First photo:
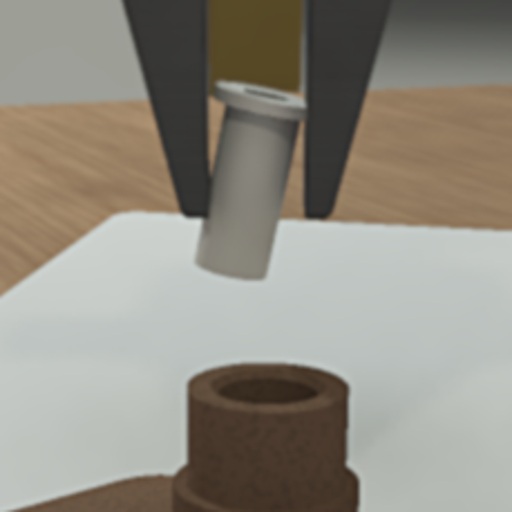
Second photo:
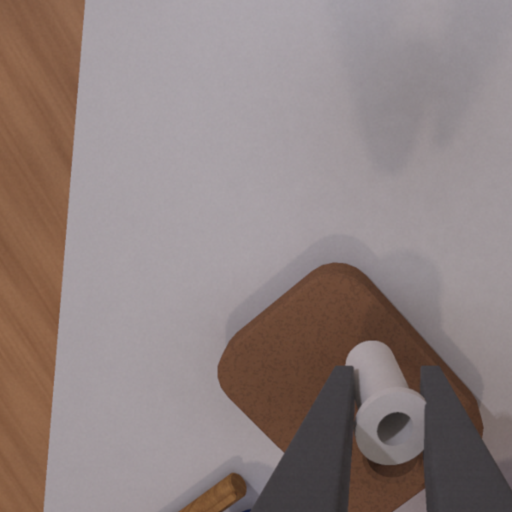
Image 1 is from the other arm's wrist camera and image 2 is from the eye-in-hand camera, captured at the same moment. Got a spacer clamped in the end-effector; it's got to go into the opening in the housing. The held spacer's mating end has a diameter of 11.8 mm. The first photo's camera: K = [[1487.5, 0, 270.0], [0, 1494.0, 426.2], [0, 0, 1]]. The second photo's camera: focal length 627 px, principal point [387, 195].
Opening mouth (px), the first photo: [268, 386]
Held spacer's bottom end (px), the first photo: [230, 269]
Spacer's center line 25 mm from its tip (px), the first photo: [263, 111]
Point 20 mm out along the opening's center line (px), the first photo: [270, 244]
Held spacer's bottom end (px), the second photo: [370, 363]
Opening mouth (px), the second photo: [392, 457]
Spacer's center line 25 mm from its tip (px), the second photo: [392, 421]
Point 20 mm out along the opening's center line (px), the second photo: [394, 511]
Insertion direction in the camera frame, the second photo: [-0.01, -0.22, 0.97]
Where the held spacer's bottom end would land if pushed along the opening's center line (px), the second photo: [370, 346]
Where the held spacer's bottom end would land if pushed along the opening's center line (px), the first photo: [229, 324]

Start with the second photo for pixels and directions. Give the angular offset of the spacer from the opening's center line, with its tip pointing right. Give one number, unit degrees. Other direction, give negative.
-11

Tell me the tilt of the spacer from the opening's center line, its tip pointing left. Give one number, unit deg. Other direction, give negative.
11

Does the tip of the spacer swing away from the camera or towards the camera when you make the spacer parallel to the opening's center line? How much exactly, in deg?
0 degrees

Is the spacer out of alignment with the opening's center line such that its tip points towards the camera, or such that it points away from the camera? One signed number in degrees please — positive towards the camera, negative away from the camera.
0

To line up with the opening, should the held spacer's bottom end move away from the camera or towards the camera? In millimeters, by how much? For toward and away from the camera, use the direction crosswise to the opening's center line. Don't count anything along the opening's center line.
Away, 31.9 mm
